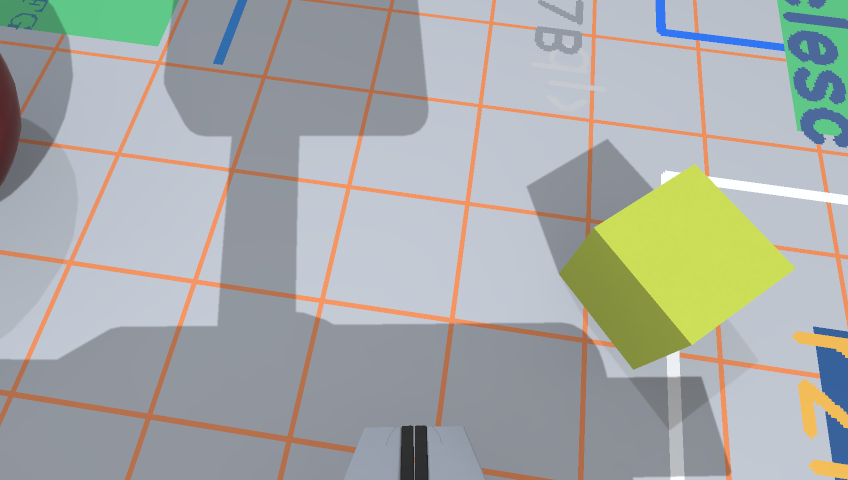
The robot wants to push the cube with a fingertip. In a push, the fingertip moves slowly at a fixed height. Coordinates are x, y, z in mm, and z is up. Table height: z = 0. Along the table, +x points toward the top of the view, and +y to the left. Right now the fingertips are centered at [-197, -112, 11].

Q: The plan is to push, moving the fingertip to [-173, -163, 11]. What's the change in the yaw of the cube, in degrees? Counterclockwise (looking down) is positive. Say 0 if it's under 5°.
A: 50

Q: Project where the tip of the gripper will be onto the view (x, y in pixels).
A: [687, 305]

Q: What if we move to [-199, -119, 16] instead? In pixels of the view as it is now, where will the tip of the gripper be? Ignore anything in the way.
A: [462, 454]
